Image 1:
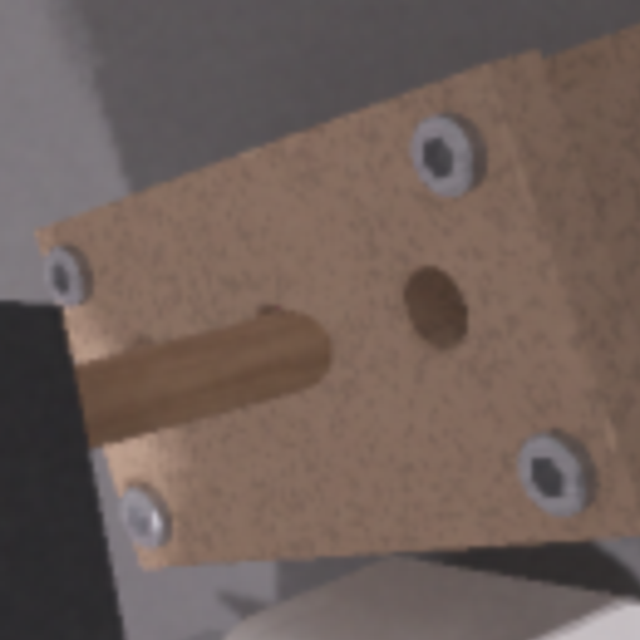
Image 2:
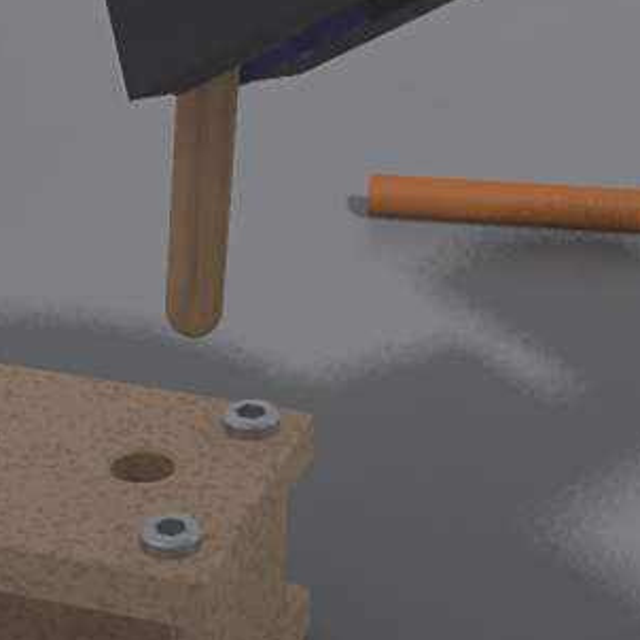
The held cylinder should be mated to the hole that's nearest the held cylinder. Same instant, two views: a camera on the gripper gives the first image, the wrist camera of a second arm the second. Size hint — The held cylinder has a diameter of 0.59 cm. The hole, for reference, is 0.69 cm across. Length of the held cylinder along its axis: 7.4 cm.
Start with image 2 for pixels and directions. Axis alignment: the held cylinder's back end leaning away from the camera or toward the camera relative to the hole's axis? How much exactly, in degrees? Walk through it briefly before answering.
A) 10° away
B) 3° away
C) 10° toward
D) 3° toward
If it were straight, the held cylinder would be seen about 63° from end-on
It's seen about 66° from end-on
Its back end leans 66 - 63 = 3° away from the camera, so its tip points toward the camera
So: B
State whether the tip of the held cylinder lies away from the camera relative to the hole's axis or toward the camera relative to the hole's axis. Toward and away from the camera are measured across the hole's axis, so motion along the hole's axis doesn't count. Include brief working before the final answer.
Image 2: tip at [192, 334], hole at [142, 464]
Image 1: tip at [320, 343], hole at [431, 309]
Let g be the gap along the axis, d the offset away from image 2's camera, and s the offset to the right in image 2
s ≈ 5.5 mm
In image 2 it looks 12.9 mm out along the axis: 0.86 g + 0.5 d - 0.01 s = 12.9
In image 1 it looks -0.3 mm across the axis (down is positive): -0.96 d - 0.28 s = -0.3
Solving: g = 15.8 mm, d = -1.3 mm
So: Toward
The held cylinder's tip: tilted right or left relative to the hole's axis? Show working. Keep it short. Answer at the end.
Tip at [192, 334]
20 mm back along its center line: [204, 143]
If it were straight, that would be at [189, 147]
The difference has a component of 14.5 px right
At about 10.39 px/mm, that's 14.5 / 10.39 = 1.4 mm
Its back end leans asin(1.4 / 20) = 4° that way, so its tip points left
So: Left
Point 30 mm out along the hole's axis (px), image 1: [126, 418]
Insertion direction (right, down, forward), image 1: [0.86, -0.22, 0.46]
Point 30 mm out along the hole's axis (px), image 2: [134, 198]
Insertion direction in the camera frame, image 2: [0.03, 0.83, 0.55]
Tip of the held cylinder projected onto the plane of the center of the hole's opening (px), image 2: [194, 468]
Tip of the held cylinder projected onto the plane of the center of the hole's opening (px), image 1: [476, 288]
